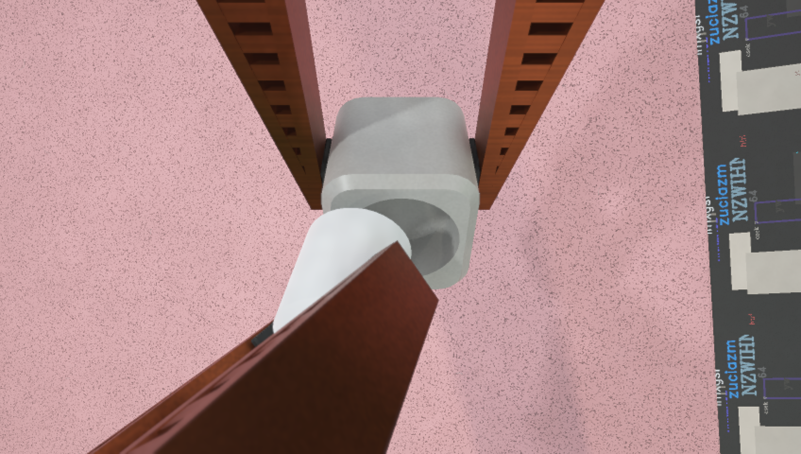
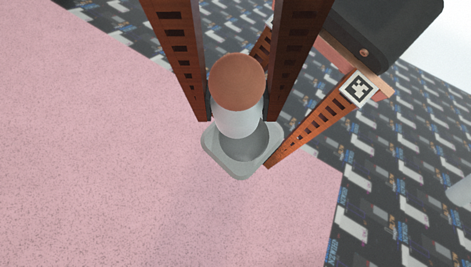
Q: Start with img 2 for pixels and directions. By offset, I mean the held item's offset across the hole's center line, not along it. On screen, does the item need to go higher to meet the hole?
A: No
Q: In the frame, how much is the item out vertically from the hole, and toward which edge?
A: 10 mm, toward the top edge
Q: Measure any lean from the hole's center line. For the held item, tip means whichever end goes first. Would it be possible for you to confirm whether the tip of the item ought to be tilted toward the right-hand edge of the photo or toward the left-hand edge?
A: It ought to be tilted toward the left-hand edge.
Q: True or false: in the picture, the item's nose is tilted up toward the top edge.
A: False
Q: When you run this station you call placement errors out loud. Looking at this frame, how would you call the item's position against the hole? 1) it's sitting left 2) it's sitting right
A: 1
